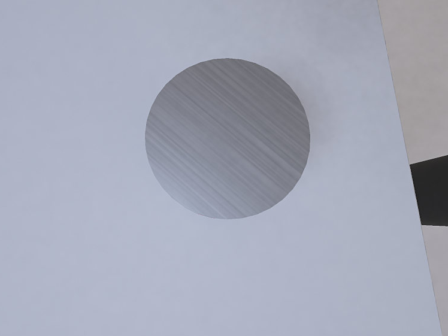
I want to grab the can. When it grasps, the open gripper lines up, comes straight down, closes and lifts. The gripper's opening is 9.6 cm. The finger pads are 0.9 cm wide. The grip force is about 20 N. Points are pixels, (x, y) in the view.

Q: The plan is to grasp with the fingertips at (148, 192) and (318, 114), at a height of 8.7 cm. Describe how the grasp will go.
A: It's held firmly, and lifts cleanly.
